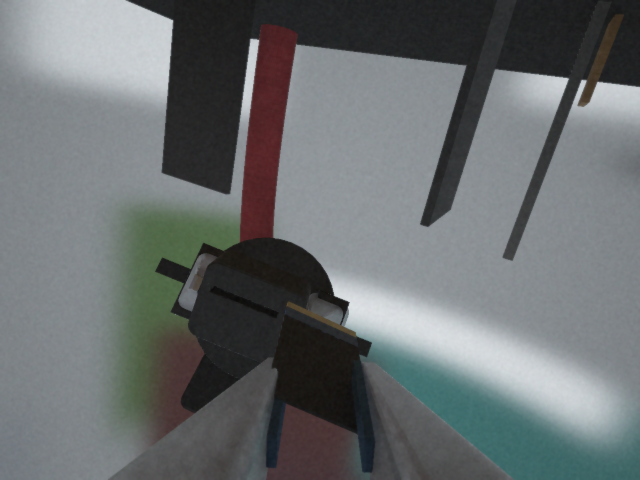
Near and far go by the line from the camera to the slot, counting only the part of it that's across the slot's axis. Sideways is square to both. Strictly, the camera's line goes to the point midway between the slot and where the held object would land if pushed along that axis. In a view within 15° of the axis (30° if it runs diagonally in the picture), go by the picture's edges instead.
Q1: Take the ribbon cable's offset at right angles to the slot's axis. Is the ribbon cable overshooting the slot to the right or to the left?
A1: right

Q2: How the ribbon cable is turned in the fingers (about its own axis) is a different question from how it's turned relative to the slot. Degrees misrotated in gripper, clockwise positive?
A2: +23°

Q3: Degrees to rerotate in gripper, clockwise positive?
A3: -23°

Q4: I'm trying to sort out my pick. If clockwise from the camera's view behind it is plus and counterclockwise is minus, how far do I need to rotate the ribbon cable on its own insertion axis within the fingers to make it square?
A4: -23°

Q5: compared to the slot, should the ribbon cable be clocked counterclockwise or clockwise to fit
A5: counterclockwise

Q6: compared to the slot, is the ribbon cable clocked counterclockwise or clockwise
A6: clockwise

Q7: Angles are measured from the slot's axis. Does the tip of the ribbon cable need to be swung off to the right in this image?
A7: Yes.

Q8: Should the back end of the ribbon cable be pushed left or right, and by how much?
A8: Left, 4°

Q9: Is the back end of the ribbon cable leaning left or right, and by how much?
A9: Right, 4°

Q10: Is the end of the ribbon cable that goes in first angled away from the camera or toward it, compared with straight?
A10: away
